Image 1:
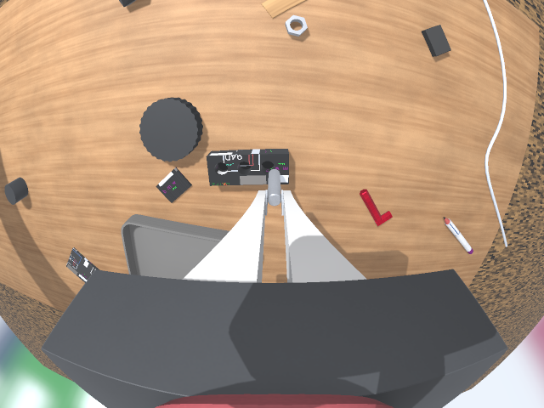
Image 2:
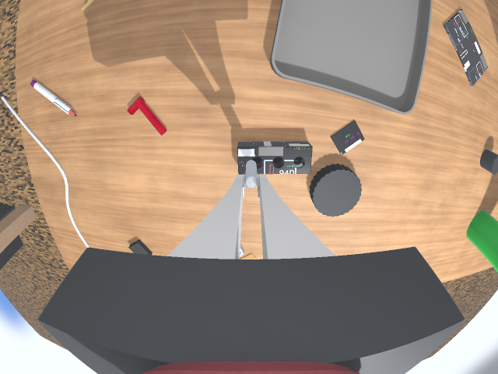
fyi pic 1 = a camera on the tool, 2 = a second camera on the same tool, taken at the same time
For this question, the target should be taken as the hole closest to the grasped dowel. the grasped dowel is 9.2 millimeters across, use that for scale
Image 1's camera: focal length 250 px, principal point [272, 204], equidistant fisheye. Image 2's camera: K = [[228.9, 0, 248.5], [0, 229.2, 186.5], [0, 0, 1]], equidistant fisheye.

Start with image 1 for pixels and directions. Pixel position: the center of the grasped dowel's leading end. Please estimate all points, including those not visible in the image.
[274, 173]

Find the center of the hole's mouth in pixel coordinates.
[267, 167]

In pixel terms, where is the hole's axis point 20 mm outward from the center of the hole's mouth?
[267, 175]

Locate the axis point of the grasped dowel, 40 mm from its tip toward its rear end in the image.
[274, 197]

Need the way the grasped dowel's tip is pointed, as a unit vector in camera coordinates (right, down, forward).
[0.00, -0.50, 0.87]

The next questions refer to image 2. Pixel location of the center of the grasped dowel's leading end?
[251, 164]

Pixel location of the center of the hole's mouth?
[257, 162]

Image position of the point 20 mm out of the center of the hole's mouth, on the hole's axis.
[257, 171]

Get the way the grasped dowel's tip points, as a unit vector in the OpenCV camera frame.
[0.01, -0.38, 0.92]

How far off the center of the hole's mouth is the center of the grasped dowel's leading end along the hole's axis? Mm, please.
Can't tell exactly at this size: probably 4 to 26 mm. A closer look would help.

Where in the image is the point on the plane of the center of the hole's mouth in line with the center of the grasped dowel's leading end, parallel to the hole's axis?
[251, 160]

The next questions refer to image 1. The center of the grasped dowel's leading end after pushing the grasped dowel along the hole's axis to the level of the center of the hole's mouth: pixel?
[274, 169]

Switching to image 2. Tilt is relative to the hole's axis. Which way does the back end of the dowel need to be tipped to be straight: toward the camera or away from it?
The back end needs to be tipped away from the camera.

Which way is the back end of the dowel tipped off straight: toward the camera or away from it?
The back end is tipped toward the camera.

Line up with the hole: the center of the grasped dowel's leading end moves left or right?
Right

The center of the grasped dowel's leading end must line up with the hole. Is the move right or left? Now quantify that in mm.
Right, 5 mm

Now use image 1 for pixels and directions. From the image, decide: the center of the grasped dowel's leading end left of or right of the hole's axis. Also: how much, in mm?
Right, 6 mm
